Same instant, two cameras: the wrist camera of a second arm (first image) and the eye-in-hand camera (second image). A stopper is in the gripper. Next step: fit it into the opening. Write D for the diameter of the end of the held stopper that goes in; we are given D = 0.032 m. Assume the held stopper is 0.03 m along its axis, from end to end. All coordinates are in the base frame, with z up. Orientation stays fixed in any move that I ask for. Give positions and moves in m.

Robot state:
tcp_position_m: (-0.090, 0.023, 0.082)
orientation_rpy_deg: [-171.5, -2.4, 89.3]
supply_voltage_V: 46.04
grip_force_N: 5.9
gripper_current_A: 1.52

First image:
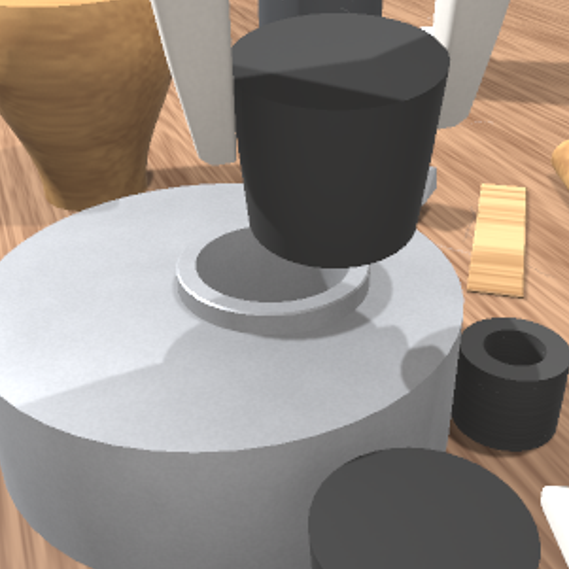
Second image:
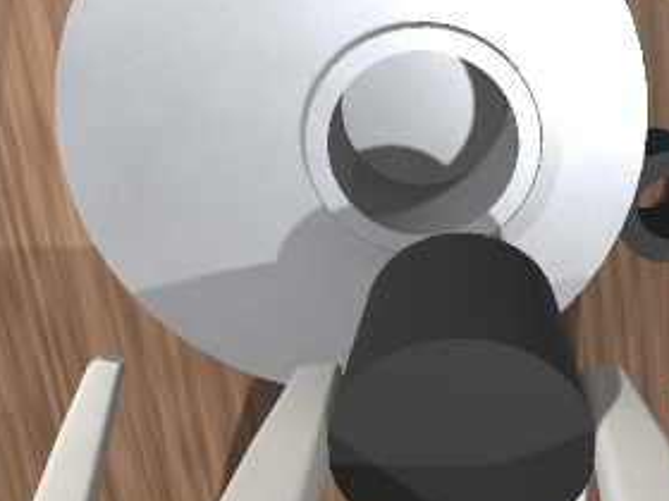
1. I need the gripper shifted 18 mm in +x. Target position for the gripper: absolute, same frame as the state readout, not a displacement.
(-0.072, 0.023, 0.082)
